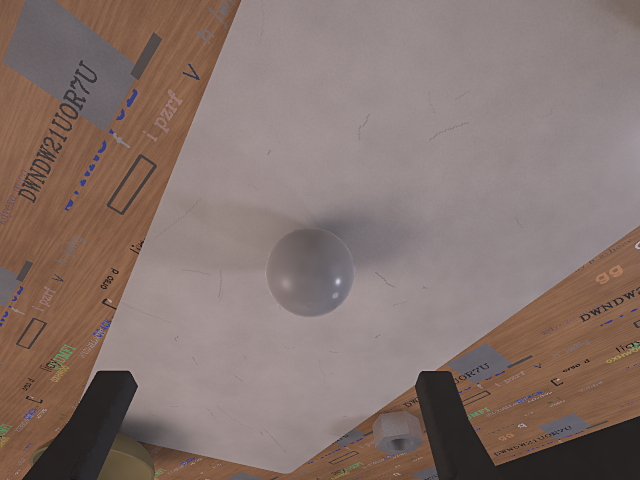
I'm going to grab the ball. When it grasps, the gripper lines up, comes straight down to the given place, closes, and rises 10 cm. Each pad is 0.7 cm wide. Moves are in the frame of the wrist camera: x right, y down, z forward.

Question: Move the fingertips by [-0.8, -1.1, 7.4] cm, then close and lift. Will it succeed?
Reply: No

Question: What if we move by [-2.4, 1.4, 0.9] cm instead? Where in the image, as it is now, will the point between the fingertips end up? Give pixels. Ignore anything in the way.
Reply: [214, 408]

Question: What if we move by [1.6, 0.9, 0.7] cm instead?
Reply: [324, 396]
